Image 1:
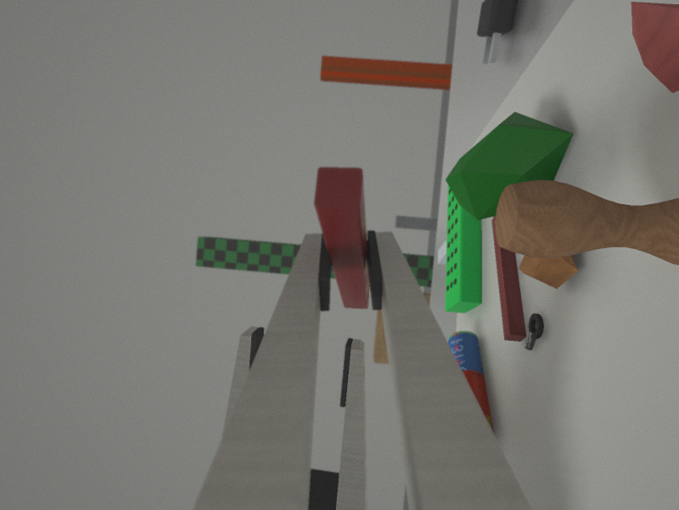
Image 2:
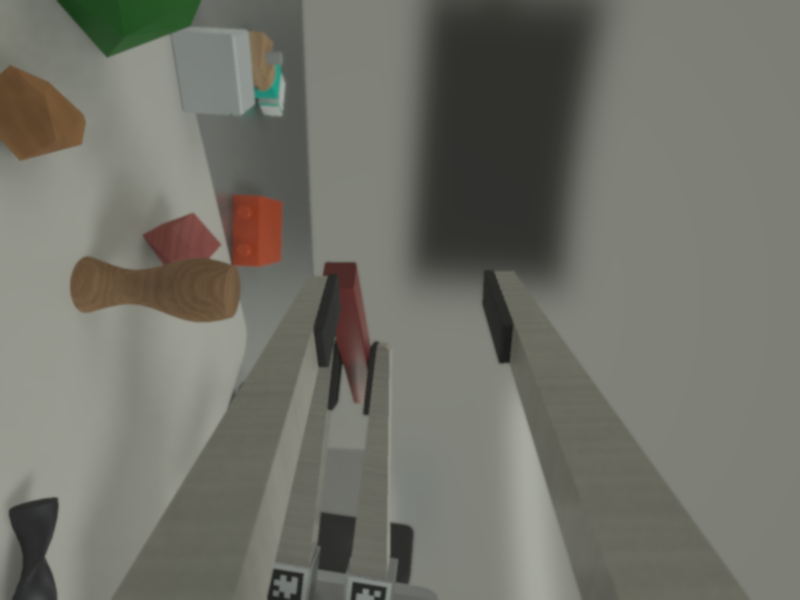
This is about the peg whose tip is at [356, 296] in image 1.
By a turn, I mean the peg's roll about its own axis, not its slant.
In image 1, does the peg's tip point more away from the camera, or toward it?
away

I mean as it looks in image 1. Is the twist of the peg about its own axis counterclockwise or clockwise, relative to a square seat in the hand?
clockwise

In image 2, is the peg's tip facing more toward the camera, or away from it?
toward
